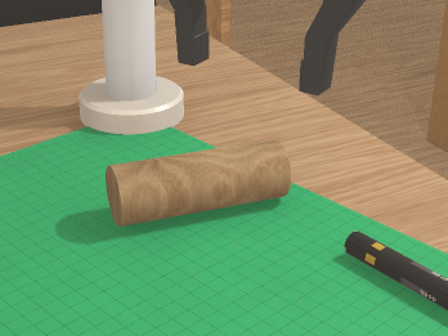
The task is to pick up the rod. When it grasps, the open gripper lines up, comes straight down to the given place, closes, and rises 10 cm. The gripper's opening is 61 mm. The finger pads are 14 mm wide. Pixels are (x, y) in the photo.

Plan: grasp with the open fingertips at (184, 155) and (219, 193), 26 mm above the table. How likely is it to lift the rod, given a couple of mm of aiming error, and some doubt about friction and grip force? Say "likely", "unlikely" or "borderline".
borderline
